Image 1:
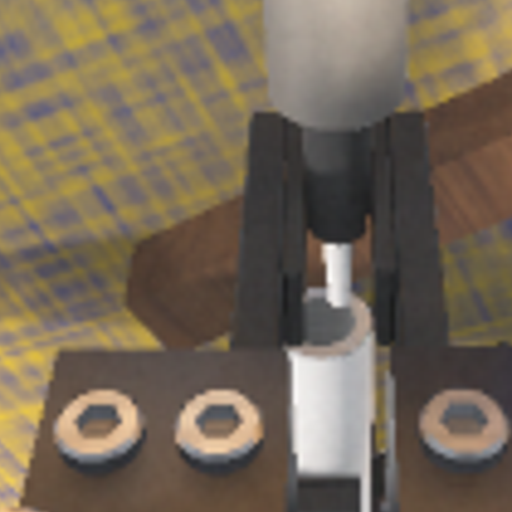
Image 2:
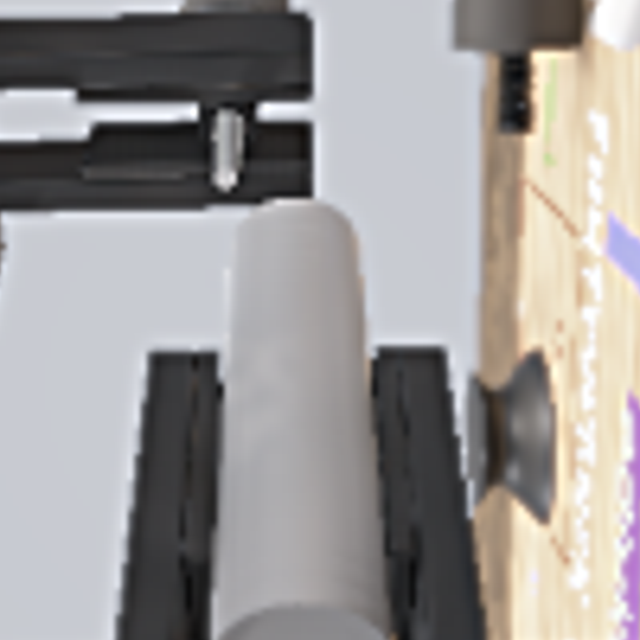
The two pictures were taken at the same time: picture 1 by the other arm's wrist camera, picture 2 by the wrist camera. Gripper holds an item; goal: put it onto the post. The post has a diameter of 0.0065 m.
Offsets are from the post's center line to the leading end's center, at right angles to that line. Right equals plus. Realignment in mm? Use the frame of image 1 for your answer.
2 mm
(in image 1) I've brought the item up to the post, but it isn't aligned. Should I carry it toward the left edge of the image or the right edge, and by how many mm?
The right edge, 2 mm
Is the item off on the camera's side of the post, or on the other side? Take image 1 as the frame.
the other side
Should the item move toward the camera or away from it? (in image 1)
toward
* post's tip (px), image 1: [339, 299]
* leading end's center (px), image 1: [321, 320]
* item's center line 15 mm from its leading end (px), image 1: [323, 409]
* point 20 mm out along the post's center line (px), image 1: [341, 427]
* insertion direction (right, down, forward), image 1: [-0.03, -0.80, -0.60]
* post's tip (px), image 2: [225, 178]
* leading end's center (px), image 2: [295, 252]
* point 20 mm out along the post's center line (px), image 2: [218, 302]
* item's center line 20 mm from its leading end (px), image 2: [297, 393]
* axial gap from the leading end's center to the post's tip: 9 mm
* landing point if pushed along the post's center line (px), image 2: [294, 196]
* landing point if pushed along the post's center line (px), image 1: [319, 258]
